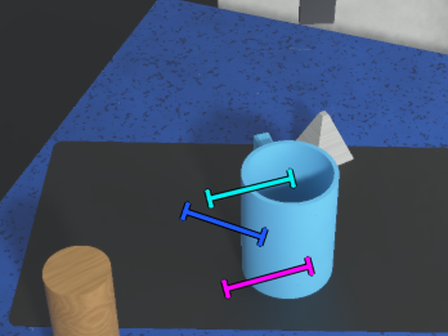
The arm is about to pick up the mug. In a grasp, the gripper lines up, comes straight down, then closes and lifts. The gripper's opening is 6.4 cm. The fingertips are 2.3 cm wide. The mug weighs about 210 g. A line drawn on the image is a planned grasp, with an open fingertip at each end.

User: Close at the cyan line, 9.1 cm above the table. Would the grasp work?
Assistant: Yes
